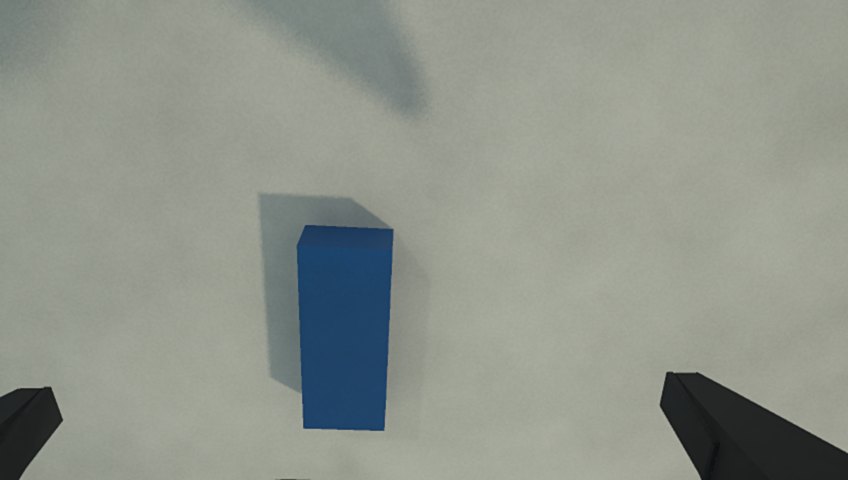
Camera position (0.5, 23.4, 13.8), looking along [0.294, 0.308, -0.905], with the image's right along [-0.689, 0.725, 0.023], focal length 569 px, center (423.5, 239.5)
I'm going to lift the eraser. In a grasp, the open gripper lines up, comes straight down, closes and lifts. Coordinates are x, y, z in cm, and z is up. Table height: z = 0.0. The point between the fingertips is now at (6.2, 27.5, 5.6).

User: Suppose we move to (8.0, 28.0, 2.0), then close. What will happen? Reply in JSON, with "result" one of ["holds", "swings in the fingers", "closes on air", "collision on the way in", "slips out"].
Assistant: {"result": "closes on air"}
